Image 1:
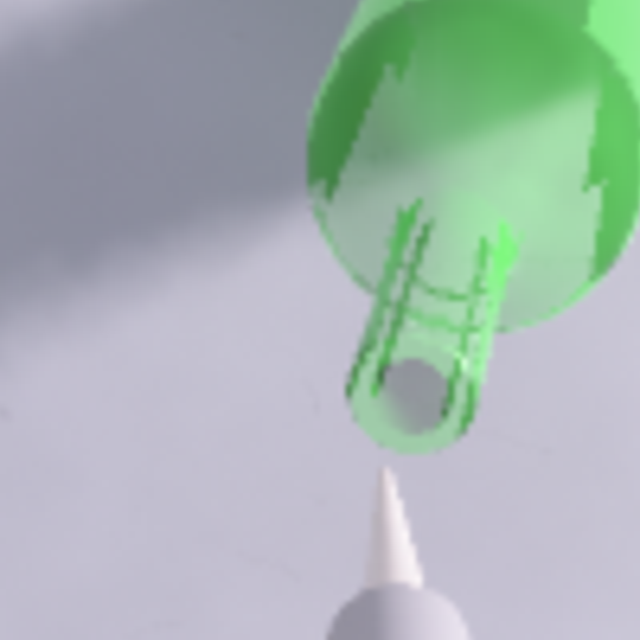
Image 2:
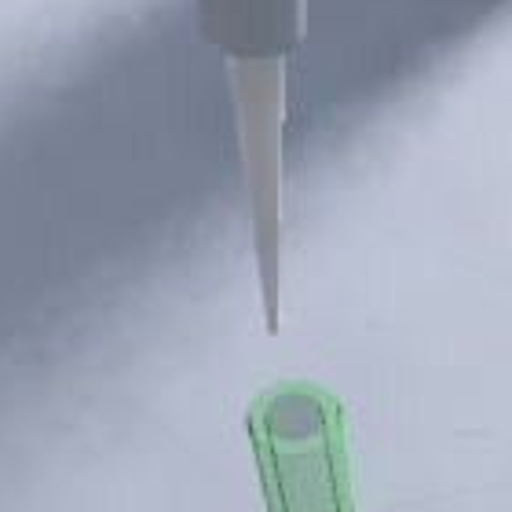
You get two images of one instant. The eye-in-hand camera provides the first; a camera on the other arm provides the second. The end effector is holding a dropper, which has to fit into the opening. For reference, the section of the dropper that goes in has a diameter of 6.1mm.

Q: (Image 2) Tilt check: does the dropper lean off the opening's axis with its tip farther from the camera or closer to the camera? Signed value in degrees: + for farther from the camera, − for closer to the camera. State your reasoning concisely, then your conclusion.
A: If it were straight, the dropper would be seen about 41° from end-on
It's seen about 51° from end-on
Its rear end leans 51 - 41 = 10° farther from the camera, so its tip points closer to the camera
So: -10
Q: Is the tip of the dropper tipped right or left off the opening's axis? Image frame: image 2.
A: left
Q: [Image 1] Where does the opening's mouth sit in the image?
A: [411, 396]
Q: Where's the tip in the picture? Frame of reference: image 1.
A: [384, 474]
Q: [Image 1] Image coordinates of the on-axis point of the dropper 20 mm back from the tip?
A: [390, 558]
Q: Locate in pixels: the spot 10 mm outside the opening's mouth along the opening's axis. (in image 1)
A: [398, 444]
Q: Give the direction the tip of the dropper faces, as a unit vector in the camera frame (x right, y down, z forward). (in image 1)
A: [-0.03, -0.48, 0.88]
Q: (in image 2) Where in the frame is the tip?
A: [273, 331]
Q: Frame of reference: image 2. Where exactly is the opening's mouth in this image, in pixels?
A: [293, 416]
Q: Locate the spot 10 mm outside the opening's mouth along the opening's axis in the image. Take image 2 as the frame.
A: [284, 367]
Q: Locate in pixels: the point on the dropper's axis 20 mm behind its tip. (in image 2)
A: [263, 184]
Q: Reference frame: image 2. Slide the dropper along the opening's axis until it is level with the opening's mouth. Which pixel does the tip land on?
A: [290, 416]
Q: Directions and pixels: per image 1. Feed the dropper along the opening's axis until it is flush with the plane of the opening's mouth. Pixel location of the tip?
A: [407, 394]
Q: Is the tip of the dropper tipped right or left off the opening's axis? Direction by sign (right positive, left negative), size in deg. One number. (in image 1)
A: -7
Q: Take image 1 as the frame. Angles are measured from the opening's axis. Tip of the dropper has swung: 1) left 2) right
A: 1
